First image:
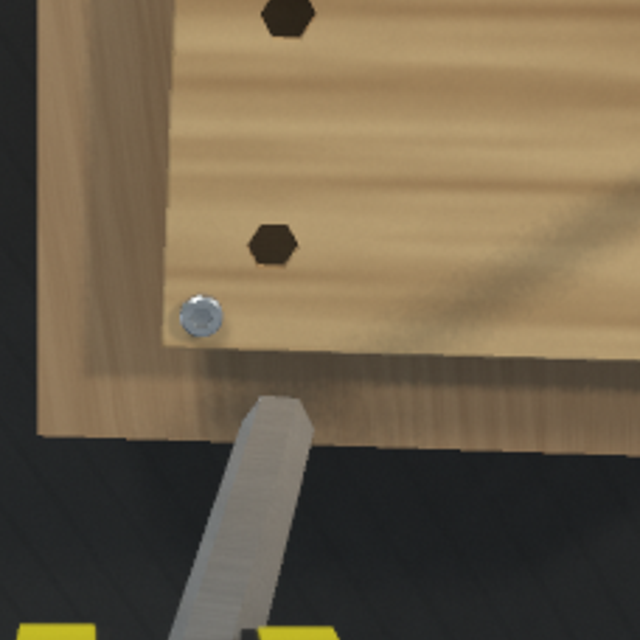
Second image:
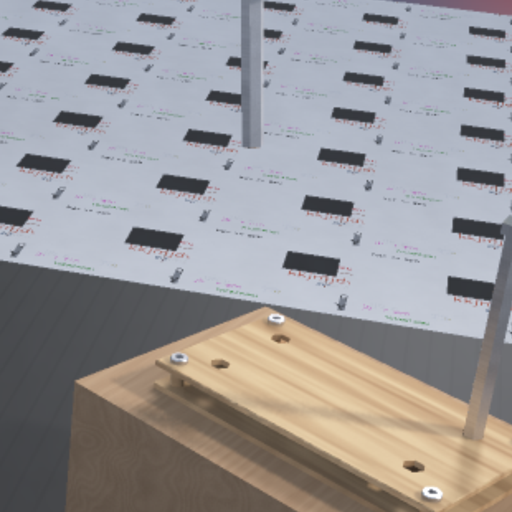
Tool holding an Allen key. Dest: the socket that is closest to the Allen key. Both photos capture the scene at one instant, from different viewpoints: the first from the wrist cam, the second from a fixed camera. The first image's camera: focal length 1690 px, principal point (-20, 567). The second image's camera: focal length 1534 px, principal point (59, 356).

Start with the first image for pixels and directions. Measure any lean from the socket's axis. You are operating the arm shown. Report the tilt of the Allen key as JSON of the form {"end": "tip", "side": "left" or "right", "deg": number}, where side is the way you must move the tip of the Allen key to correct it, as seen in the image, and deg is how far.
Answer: {"end": "tip", "side": "left", "deg": 8}
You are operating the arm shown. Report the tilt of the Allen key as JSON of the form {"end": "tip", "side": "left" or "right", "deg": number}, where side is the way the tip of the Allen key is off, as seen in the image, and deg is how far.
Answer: {"end": "tip", "side": "right", "deg": 8}
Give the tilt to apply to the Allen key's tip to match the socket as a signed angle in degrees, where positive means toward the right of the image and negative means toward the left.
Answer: -8°
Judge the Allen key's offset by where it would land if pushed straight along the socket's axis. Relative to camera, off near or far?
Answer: Near
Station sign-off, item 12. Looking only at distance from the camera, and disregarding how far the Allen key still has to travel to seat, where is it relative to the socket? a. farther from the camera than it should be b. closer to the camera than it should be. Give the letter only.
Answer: b
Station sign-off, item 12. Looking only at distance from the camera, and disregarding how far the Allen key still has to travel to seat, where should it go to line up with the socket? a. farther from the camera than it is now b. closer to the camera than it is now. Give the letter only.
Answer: a
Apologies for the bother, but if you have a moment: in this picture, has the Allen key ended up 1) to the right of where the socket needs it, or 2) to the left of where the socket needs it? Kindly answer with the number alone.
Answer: 2
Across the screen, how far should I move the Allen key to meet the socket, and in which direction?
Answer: 1 mm to the right
